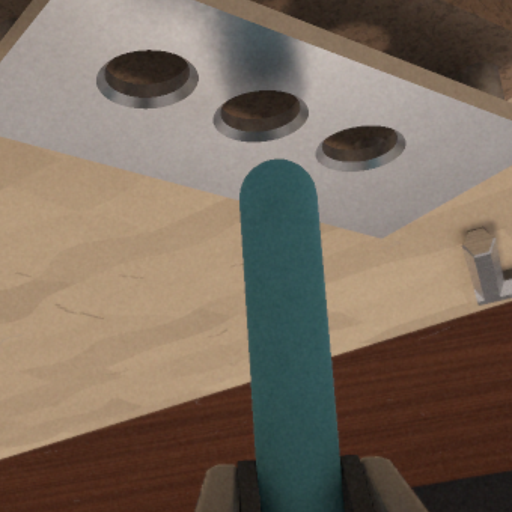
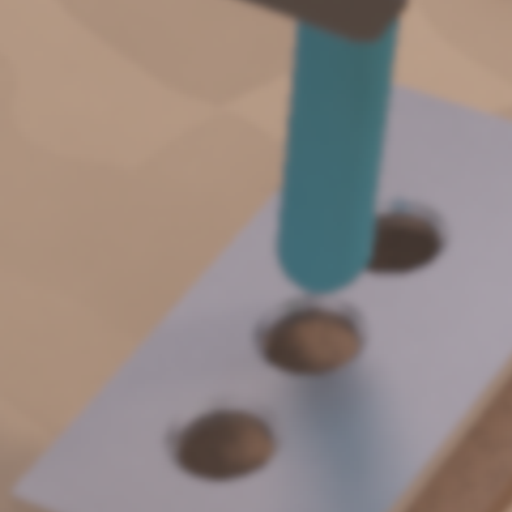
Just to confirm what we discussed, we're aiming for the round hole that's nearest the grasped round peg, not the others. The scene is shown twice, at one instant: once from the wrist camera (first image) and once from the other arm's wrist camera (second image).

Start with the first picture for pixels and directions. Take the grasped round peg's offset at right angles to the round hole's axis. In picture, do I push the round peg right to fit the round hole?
No
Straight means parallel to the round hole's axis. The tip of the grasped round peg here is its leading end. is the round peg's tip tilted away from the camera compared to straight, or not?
no
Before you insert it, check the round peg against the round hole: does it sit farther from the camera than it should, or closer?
Farther
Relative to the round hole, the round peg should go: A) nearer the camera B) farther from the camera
A
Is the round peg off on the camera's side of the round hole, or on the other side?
the other side
